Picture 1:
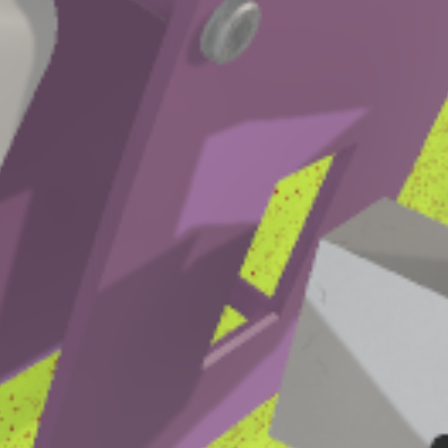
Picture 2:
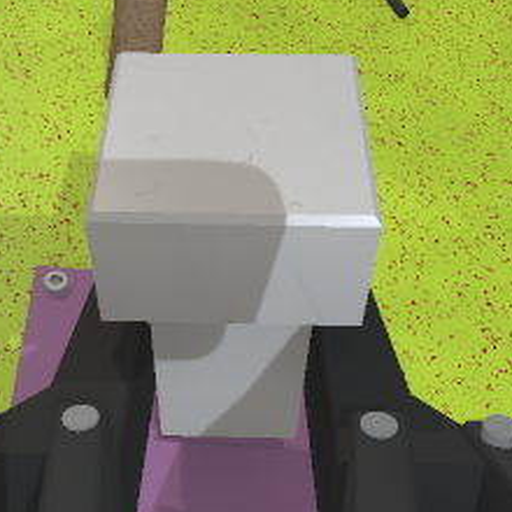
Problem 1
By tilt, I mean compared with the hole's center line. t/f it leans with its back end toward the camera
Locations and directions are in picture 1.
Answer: true
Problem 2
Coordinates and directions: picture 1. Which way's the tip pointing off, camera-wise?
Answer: Away from the camera.
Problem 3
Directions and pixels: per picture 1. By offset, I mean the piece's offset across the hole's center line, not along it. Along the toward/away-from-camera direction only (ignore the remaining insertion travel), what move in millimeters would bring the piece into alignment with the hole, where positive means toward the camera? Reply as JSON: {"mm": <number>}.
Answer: {"mm": -3.9}
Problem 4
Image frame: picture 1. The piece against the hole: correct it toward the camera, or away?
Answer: away
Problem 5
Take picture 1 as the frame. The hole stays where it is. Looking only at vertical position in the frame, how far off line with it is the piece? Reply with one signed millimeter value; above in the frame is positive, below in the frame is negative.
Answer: -2.6 mm
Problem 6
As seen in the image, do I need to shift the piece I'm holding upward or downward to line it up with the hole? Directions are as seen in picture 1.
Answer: upward
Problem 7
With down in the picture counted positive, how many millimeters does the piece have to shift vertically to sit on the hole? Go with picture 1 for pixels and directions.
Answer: -2.6 mm
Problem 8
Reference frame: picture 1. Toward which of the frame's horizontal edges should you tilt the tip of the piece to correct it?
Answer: Toward the top edge
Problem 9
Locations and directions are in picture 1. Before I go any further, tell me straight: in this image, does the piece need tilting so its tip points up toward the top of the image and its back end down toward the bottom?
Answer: Yes
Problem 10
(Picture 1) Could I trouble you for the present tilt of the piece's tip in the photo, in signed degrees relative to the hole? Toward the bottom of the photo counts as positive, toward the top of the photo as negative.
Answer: +9°
